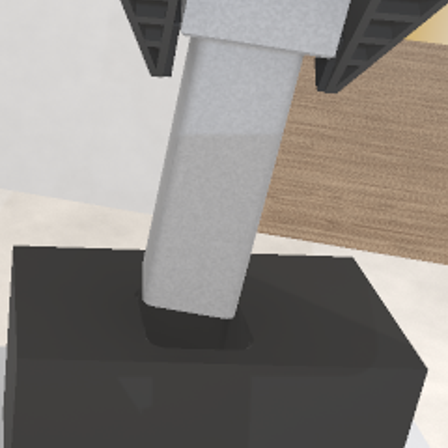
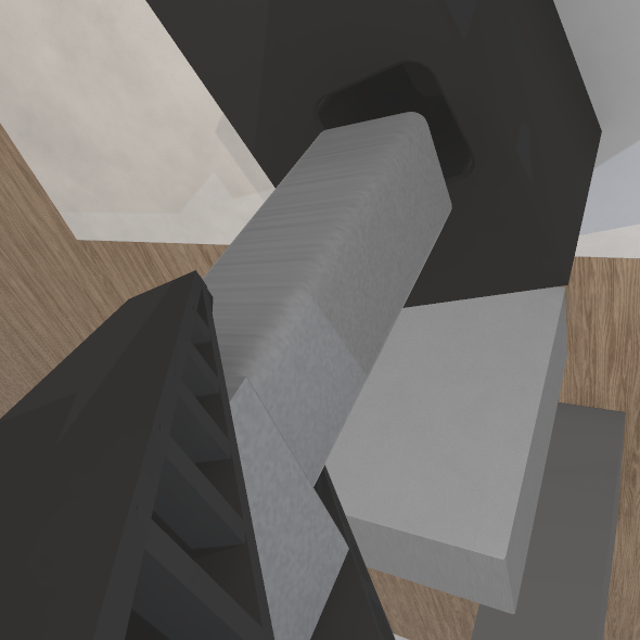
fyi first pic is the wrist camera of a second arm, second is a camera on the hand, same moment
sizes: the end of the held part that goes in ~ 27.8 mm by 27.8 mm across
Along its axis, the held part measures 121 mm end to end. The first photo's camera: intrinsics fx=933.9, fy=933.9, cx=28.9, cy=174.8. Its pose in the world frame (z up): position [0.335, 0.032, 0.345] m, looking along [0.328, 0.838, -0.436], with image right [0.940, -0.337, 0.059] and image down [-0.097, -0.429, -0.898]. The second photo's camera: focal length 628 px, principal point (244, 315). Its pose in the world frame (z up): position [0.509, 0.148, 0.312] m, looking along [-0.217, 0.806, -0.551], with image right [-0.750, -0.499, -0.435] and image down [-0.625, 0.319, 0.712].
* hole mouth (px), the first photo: (192, 316)
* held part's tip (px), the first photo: (187, 287)
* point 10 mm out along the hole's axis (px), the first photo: (196, 289)
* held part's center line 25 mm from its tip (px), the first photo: (203, 217)
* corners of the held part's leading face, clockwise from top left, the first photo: (142, 257), (228, 272), (235, 320), (142, 304)
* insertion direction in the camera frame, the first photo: [-0.06, 0.90, 0.44]
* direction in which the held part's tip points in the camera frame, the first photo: [-0.13, 0.89, 0.43]
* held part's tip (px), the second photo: (383, 173)
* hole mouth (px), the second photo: (391, 138)
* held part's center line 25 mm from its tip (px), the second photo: (344, 235)
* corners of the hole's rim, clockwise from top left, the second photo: (308, 106), (420, 56), (478, 171), (367, 203)
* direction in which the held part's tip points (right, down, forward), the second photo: [0.47, -0.66, 0.58]
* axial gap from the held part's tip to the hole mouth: 11 mm
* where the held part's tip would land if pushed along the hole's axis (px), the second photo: (397, 148)
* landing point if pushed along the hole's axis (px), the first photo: (182, 316)

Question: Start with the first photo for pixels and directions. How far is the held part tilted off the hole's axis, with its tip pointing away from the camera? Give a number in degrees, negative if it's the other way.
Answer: -1

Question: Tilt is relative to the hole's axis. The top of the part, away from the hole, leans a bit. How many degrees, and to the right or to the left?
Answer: 4° to the right

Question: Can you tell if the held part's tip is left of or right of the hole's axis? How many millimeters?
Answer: 3 mm left

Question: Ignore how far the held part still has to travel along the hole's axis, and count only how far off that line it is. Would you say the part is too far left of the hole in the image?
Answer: Yes

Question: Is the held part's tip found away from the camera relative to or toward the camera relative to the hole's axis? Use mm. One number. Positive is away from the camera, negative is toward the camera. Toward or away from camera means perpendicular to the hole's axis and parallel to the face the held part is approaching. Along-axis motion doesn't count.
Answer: -1

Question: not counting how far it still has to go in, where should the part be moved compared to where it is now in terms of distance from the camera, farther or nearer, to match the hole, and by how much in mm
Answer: farther, 1 mm

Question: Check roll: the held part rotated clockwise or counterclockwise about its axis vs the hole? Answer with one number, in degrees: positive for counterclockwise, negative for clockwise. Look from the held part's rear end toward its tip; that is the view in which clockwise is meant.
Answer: -9
